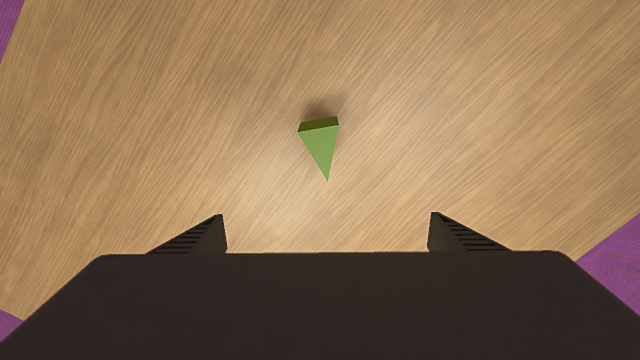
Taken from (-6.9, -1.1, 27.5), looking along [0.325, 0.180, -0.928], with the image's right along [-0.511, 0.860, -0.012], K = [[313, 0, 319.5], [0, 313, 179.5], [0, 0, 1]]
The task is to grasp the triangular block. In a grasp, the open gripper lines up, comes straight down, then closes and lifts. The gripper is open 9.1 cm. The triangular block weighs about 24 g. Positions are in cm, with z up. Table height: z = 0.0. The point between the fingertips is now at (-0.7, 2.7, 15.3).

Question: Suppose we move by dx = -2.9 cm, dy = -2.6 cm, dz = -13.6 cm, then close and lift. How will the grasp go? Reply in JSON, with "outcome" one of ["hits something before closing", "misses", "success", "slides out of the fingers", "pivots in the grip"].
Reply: {"outcome": "misses"}

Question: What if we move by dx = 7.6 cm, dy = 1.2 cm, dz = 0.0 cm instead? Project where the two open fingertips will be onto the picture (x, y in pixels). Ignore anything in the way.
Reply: (188, 346) and (358, 346)

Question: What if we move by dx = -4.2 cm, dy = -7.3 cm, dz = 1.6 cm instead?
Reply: (54, 54) and (341, 48)
